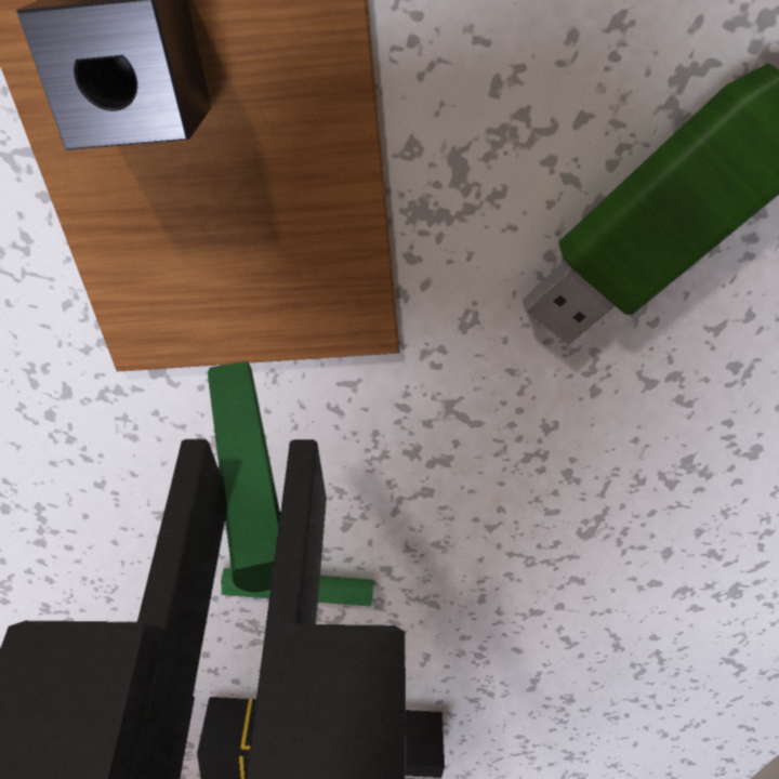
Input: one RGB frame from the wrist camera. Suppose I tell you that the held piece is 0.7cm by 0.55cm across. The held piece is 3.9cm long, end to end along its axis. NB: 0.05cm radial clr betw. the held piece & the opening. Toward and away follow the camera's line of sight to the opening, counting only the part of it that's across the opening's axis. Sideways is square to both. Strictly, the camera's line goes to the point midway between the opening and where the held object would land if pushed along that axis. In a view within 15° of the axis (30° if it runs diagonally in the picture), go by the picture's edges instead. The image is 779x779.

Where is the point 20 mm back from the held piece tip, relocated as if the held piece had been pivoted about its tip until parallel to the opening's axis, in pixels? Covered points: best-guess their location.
[203, 459]
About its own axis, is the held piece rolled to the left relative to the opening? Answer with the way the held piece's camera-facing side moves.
No
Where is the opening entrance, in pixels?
[105, 78]
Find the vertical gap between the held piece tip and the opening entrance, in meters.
0.0115
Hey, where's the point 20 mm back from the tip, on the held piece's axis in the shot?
[244, 462]
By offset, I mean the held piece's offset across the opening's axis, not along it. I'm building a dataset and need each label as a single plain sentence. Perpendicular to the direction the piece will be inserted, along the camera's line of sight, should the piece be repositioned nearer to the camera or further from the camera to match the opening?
It should be repositioned nearer to the camera.
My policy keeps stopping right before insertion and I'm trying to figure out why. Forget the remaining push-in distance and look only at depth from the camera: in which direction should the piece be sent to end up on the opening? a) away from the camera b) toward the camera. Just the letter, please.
b
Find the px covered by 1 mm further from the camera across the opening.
6.9
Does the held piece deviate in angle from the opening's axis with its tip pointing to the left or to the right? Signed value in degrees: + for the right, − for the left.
-15
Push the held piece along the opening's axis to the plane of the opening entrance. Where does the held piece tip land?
[242, 335]
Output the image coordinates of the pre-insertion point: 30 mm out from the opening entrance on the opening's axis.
[13, 153]
